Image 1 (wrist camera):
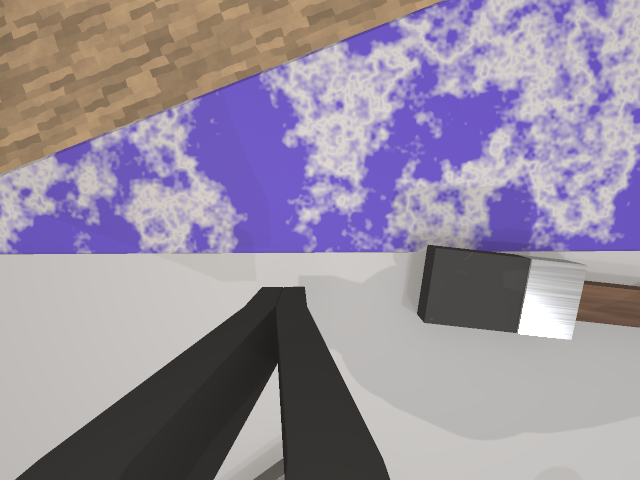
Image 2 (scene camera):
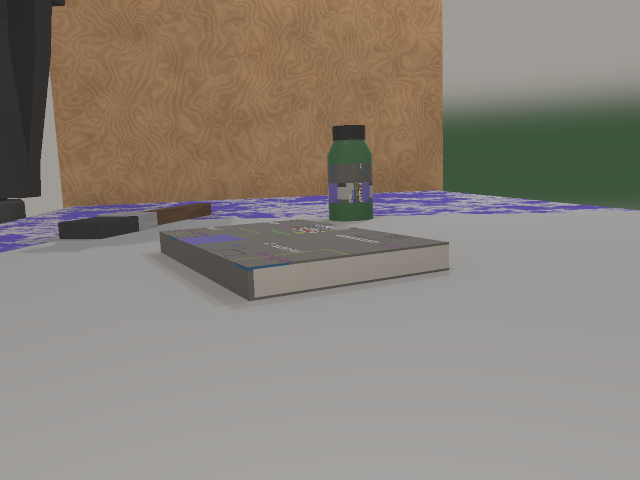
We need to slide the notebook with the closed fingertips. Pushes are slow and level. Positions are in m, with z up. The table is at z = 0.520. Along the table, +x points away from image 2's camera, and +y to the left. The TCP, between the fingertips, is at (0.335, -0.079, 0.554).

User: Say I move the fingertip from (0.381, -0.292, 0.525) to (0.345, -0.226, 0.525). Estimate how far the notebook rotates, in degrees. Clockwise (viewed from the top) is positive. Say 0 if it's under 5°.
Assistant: -21
